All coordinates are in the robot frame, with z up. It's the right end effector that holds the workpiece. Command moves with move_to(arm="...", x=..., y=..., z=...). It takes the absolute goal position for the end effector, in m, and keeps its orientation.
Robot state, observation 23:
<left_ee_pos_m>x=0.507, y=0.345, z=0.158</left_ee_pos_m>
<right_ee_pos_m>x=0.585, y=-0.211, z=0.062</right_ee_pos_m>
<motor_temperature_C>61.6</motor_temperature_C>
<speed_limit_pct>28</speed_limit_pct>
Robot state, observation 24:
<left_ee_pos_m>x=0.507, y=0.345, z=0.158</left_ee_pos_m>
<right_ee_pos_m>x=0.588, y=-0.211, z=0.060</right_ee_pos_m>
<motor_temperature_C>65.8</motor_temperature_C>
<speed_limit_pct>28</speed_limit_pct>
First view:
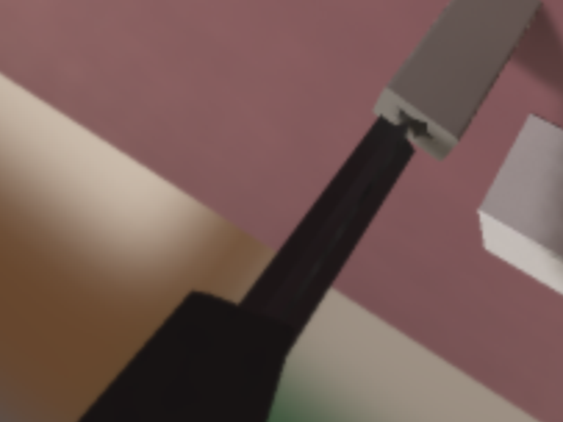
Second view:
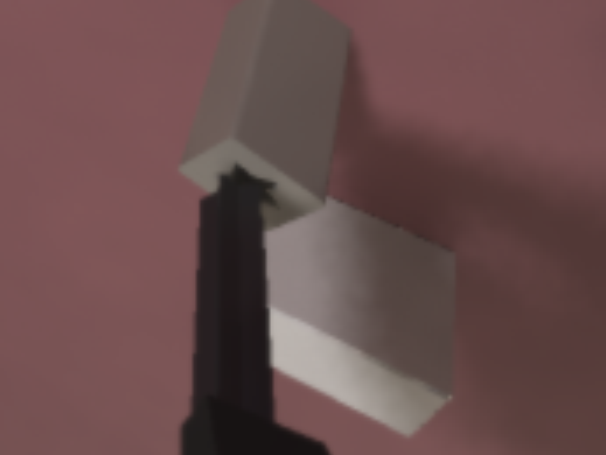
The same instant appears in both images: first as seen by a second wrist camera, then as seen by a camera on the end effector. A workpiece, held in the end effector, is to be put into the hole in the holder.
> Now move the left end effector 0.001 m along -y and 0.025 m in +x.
move_to(arm="left", x=0.532, y=0.344, z=0.158)
